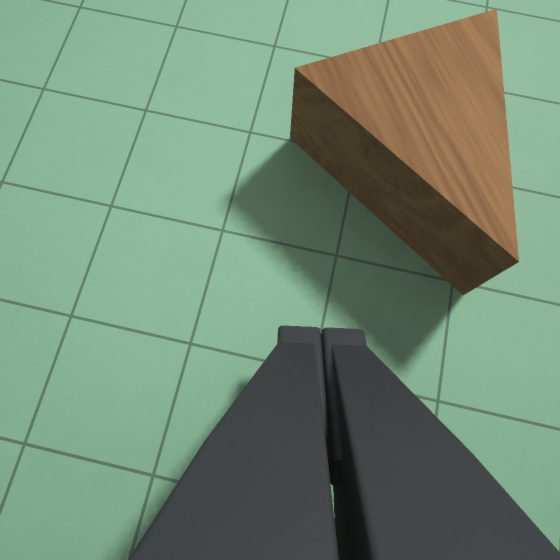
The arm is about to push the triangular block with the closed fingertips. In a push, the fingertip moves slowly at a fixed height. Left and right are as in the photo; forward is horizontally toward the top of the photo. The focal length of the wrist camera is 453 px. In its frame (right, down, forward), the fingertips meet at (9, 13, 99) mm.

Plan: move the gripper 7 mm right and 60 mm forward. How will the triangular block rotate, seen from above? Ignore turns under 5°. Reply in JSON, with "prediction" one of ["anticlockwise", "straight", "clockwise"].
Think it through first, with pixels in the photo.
The push goes from (319, 338) to (342, 105).
In the photo, it goes mostly up.
The center of mass is at (415, 140). Projected to the push's height, it's at (413, 145).
The push's line passes left of the center of mass.
Pushing up, left of the center of mass, turns it clockwise.
Answer: {"prediction": "clockwise"}

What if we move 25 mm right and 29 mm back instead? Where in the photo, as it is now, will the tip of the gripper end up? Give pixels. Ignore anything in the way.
(445, 480)
